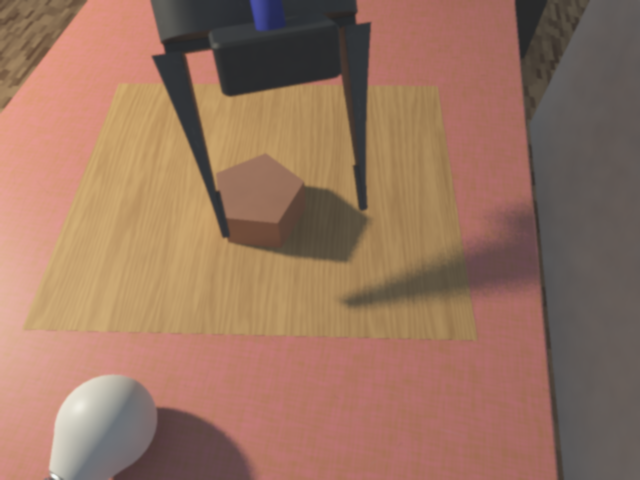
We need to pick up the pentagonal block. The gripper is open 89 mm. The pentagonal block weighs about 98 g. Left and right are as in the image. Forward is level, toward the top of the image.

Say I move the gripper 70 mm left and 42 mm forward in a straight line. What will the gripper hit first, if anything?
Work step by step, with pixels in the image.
Path of the gripper's tip: (295, 222) to (200, 176)
Height above the table: 53 mm to 53 mm
Nothing is in the way.
Answer: Nothing
